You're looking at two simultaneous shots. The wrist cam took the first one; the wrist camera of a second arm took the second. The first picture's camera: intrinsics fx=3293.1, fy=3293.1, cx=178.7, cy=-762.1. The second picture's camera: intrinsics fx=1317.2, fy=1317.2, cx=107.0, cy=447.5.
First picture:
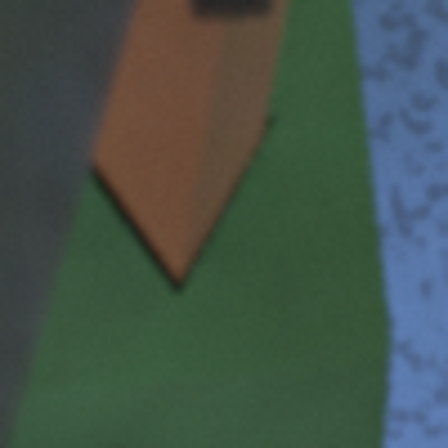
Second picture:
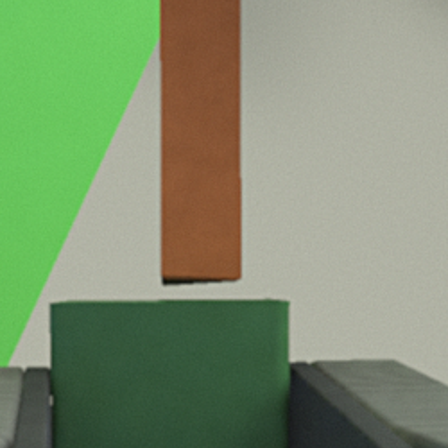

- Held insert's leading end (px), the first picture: (172, 188)
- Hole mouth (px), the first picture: (170, 176)
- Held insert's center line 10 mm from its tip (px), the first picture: (192, 65)
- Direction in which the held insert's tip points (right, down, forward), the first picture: [-0.09, 0.75, 0.66]
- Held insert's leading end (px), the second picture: (187, 282)
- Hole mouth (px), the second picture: (169, 300)
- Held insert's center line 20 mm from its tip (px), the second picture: (187, 70)
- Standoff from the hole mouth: 2 mm
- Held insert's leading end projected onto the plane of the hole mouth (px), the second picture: (187, 300)
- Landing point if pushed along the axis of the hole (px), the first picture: (173, 208)
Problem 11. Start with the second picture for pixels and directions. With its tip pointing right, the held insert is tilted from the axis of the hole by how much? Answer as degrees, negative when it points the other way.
0
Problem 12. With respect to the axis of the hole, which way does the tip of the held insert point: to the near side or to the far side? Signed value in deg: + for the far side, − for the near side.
-6
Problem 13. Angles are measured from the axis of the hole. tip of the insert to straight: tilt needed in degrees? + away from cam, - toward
+6°
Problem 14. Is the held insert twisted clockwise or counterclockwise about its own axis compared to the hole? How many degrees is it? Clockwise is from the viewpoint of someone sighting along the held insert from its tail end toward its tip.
0°
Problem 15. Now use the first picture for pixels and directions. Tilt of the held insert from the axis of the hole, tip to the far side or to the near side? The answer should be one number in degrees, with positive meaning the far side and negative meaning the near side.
0
